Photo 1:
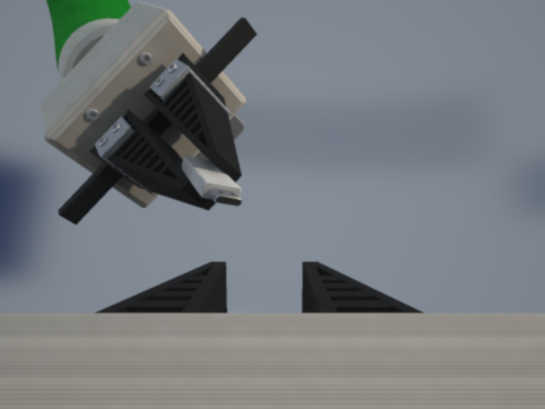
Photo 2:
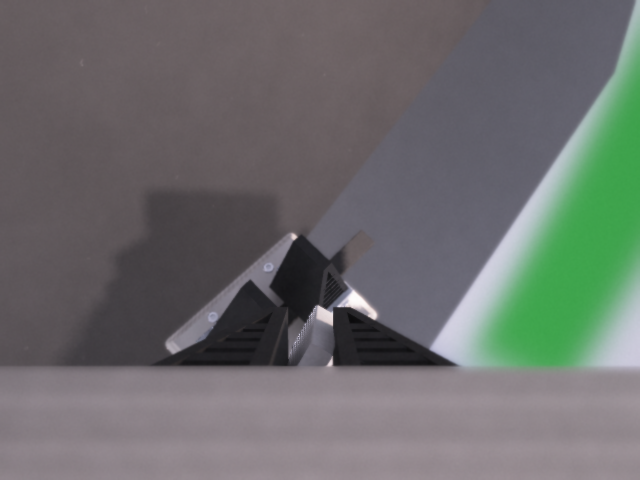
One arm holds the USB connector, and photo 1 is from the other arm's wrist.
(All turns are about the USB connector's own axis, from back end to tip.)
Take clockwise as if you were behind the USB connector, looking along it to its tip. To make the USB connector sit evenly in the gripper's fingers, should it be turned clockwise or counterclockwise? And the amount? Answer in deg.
30° counterclockwise

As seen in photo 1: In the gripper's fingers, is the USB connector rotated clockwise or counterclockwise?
Counterclockwise

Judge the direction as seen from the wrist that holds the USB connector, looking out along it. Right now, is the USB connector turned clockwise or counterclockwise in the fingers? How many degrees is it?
30° clockwise
